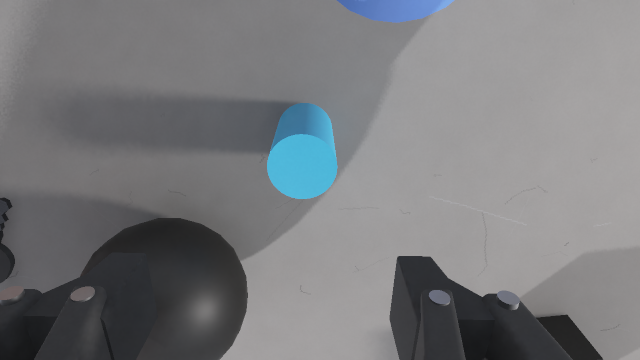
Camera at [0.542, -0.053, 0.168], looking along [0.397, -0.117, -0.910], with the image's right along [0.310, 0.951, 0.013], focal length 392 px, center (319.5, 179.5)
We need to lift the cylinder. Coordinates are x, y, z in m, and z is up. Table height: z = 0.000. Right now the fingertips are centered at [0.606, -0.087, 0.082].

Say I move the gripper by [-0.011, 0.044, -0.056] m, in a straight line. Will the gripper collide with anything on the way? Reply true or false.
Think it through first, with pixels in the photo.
Path of the gripper's tip: [273, 288] to [386, 138]
Height above the table: 0.082 m to 0.027 m
After 0.053 m, a finger hits the cylinder at [267, 168].
Answer: true

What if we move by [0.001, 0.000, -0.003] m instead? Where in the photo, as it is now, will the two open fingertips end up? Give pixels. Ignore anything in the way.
[157, 282] and [391, 284]

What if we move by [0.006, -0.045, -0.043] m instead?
[97, 254] and [266, 256]

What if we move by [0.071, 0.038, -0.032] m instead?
[348, 342] and [508, 344]

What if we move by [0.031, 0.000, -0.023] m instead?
[217, 310] and [401, 311]

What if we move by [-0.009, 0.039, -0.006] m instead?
[275, 212] and [520, 215]

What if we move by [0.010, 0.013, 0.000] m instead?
[210, 303] and [445, 305]

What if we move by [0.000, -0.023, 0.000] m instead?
[77, 308] and [312, 310]
